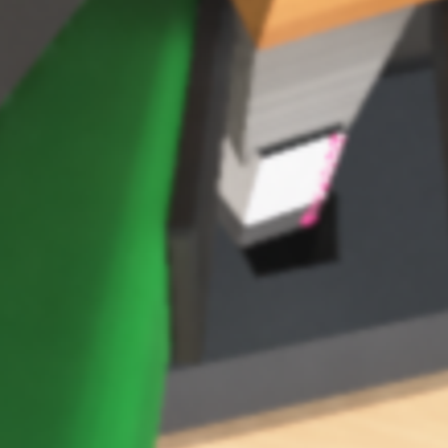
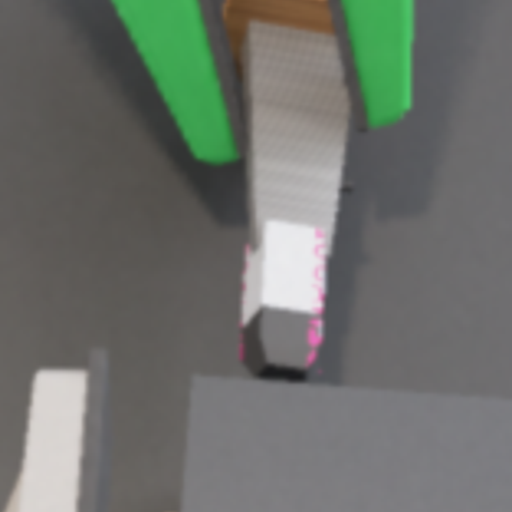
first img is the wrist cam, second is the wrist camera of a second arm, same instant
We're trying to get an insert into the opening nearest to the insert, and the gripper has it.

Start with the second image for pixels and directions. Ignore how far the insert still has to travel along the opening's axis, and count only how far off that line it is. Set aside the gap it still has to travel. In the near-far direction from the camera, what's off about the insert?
It's too near the camera.
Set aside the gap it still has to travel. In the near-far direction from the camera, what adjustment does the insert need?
Move it farther from the camera.
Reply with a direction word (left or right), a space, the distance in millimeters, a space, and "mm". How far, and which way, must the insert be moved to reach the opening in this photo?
right 4 mm
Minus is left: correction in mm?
4 mm
